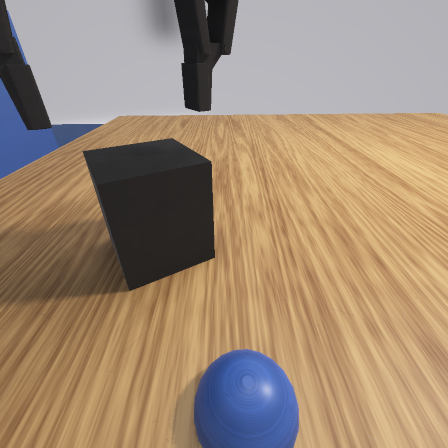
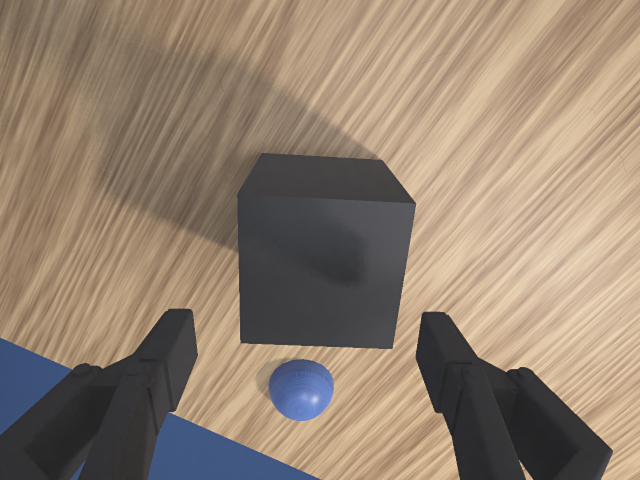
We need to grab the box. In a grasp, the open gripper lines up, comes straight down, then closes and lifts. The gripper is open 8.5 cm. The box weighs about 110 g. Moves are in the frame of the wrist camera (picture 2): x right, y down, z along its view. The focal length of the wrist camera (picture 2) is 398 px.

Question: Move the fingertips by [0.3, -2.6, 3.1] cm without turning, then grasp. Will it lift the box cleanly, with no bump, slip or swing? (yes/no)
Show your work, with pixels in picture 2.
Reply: Open fingertips: [223, 259] and [407, 262]
Their height above the table: 7.5 cm
Way in: clear.
The fingers overlap it by 1.1 cm from their tips.
Width at the pads: 7.2 cm
Once gripped, the pads press on it head-on.
Weight: about 110 g
Center of mass: [320, 240], 0.3 cm horizontally from the middle of where it's gripped
The pads can hold that.
Answer: yes

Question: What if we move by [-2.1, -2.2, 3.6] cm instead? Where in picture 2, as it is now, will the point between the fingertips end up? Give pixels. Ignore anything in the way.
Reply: [265, 269]

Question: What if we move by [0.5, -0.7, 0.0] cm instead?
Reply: [320, 316]

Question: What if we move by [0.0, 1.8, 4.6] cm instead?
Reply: [310, 348]

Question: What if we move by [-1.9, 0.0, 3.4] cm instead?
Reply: [270, 317]

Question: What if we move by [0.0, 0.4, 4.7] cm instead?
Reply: [310, 319]

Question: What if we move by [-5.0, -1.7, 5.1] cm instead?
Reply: [213, 277]

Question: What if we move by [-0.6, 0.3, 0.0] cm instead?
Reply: [291, 342]

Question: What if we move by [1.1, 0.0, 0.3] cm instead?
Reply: [336, 332]
